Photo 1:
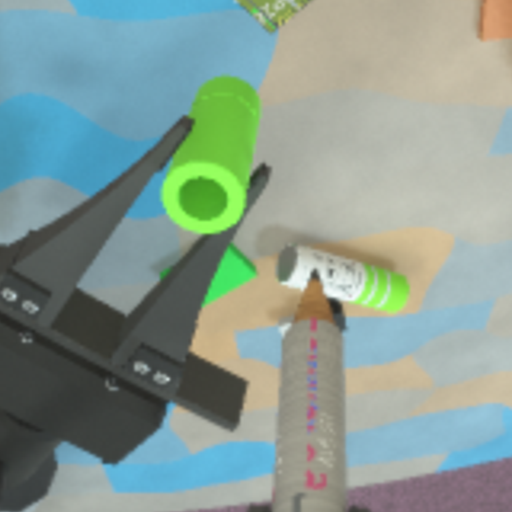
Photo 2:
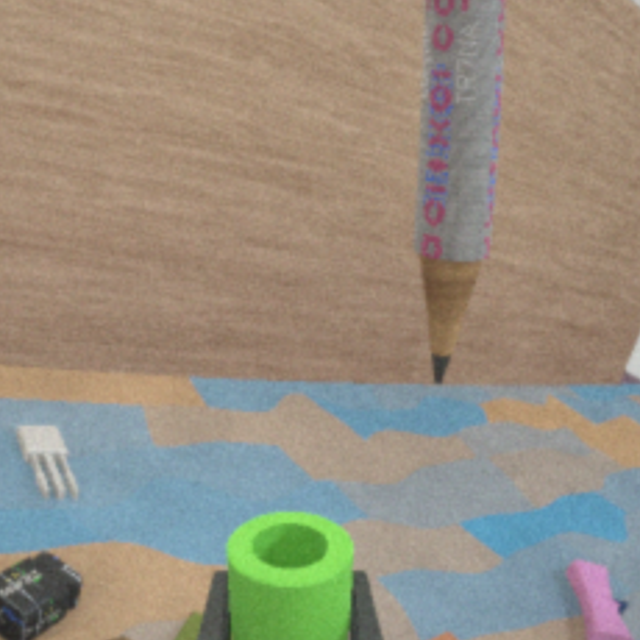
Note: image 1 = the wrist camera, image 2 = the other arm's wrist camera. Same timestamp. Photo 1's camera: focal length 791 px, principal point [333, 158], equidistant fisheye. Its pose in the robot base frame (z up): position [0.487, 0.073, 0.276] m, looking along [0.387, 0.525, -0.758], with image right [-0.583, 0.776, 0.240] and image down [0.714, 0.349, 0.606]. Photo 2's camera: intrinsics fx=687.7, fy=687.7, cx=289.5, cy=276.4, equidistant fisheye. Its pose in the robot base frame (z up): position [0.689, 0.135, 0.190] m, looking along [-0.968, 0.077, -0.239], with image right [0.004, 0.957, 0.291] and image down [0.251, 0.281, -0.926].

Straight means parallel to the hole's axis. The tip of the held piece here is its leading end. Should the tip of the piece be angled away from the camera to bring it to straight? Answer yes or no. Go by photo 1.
yes
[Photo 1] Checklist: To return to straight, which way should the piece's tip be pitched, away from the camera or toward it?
The tip should be pitched 2° away from the camera.
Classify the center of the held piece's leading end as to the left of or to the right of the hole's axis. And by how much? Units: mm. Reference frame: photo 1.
Right, 29.6 mm
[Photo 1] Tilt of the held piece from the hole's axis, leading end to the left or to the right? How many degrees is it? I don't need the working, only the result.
0°
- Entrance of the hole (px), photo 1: [202, 199]
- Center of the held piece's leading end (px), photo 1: [314, 269]
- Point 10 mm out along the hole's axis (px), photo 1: [197, 220]
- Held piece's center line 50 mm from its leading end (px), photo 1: [311, 438]
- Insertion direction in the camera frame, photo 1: [0.00, -0.48, 0.88]
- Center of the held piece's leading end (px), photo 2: [438, 382]
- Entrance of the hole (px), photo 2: [290, 545]
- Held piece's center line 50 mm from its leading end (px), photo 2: [461, 93]
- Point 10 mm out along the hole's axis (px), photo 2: [290, 497]
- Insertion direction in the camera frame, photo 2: [0.00, 0.97, 0.25]
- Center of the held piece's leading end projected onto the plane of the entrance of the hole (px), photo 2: [427, 499]
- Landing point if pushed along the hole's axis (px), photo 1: [316, 213]
